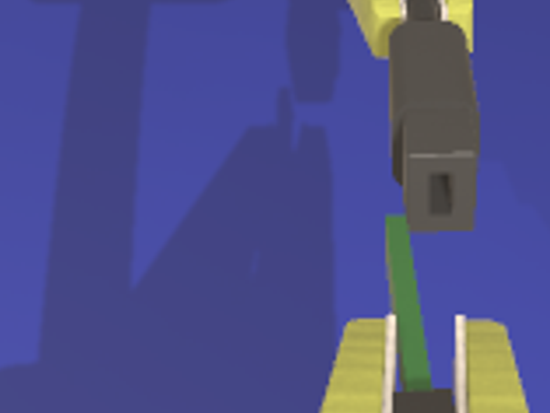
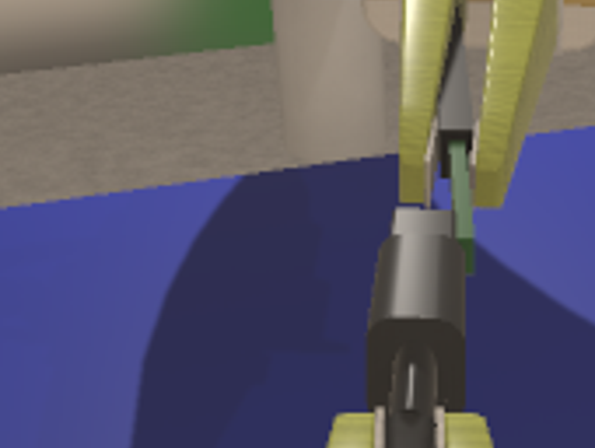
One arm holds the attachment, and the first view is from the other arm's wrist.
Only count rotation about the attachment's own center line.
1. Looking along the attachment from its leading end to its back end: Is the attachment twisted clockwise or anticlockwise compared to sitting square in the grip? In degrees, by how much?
0°
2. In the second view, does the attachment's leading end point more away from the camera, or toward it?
Away
